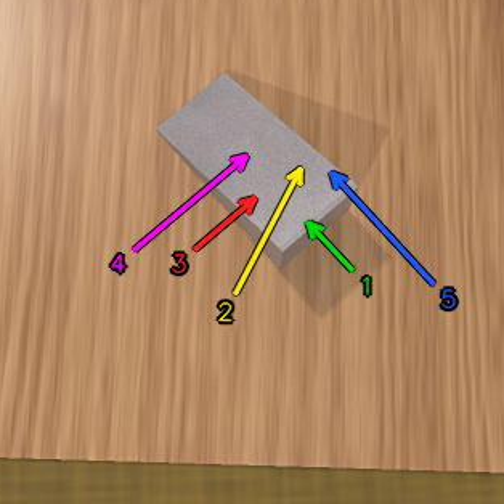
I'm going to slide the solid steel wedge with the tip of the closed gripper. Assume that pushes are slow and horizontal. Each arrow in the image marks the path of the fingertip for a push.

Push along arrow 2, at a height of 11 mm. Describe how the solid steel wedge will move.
It slides, and turns counterclockwise by about 30° (seen from above).
